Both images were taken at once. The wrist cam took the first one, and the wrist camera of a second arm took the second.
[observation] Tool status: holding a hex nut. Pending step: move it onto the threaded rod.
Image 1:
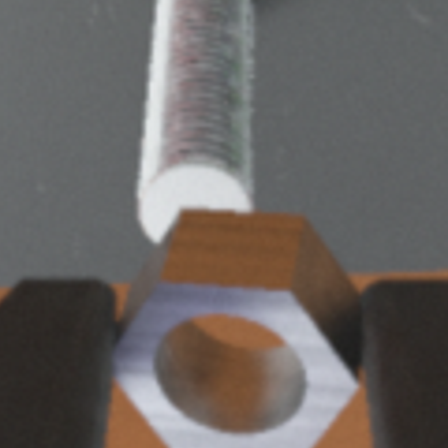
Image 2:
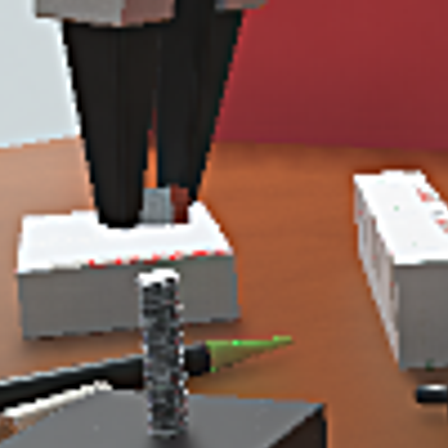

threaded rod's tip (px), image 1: [195, 212]
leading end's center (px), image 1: [248, 292]
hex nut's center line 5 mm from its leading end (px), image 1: [234, 352]
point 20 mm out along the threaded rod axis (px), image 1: [186, 431]
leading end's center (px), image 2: [150, 226]
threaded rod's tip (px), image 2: [157, 275]
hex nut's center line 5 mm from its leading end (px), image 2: [149, 199]
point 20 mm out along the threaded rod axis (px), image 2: [148, 169]
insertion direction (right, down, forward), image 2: [0.07, 0.98, 0.19]
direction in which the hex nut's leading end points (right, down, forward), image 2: [0.05, 1.00, 0.02]
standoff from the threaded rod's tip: 10.1 mm
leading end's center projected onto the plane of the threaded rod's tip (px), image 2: [154, 279]
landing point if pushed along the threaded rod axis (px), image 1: [247, 193]
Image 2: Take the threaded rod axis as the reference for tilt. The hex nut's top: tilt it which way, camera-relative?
Toward the camera.
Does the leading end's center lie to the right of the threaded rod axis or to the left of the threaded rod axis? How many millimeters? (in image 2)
left, 0.5 mm
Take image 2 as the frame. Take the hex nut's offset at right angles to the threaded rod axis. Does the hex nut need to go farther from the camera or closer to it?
Farther from the camera, by 3.8 mm.
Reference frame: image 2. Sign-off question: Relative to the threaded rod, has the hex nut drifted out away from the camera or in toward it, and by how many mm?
In toward the camera, 3.8 mm
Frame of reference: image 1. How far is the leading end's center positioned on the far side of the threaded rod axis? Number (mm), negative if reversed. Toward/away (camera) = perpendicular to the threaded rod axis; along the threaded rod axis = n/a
-1.5
